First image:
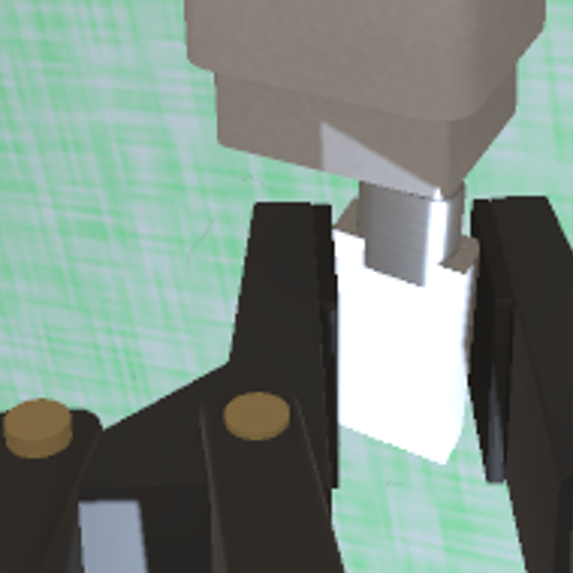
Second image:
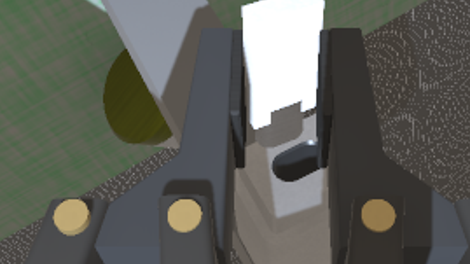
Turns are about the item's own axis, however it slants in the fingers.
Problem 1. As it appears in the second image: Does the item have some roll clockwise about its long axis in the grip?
no
